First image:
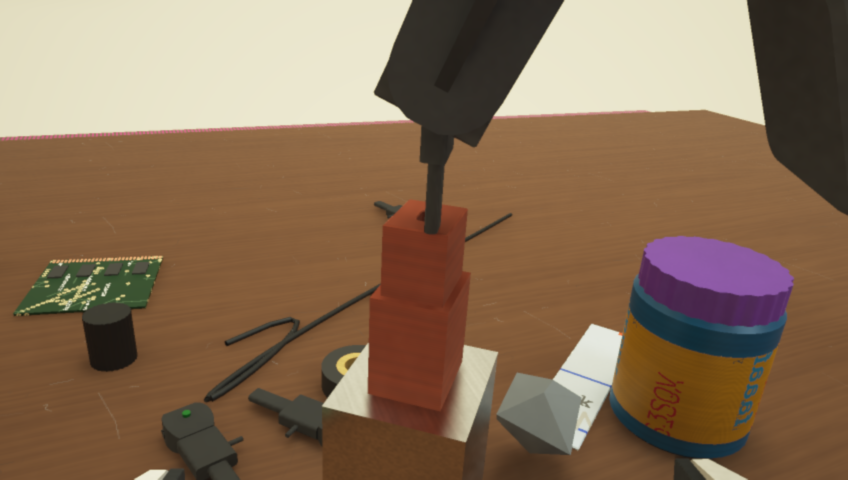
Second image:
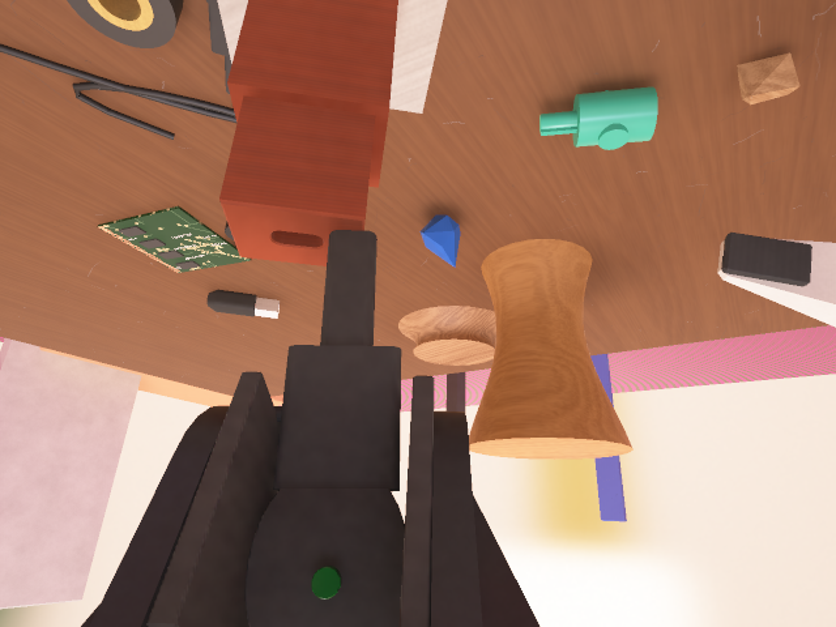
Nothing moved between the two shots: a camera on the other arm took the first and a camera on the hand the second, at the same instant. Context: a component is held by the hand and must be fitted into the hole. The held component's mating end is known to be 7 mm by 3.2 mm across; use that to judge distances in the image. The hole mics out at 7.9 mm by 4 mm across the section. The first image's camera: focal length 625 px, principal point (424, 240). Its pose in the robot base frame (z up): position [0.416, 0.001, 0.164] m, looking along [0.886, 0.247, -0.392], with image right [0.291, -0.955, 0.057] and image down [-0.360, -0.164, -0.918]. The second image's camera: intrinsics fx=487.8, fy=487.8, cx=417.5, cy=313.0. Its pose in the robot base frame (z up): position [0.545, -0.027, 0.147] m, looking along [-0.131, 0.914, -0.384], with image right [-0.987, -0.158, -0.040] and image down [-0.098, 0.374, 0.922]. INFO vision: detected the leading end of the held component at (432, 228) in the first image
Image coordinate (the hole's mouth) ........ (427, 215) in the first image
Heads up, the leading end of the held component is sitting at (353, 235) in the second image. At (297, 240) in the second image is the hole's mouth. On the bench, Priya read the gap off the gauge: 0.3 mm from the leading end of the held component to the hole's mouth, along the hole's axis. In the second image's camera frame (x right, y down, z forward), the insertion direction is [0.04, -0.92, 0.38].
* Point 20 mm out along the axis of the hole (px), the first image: (432, 135)
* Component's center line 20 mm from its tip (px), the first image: (437, 145)
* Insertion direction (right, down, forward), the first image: [-0.06, 0.92, 0.39]
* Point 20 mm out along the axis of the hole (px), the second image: (277, 366)
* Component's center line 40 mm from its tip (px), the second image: (335, 532)
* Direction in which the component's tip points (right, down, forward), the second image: [0.00, -0.92, 0.39]
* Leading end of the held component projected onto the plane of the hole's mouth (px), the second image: (353, 234)
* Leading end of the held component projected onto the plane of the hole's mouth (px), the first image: (432, 229)
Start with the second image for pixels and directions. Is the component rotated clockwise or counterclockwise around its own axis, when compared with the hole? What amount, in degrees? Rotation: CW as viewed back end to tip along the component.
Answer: Counterclockwise, 6.9°
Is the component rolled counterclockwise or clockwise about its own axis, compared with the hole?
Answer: Counterclockwise
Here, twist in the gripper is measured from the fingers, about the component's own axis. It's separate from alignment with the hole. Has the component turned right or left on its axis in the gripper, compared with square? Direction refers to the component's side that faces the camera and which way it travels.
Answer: Right
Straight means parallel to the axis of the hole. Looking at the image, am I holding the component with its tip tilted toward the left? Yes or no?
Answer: Yes
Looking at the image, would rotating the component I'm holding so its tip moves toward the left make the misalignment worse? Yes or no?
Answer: Yes
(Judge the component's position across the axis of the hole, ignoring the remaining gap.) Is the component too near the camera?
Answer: Yes
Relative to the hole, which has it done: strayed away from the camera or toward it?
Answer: toward
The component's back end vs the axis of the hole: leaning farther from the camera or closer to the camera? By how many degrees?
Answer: Closer, 0.7°
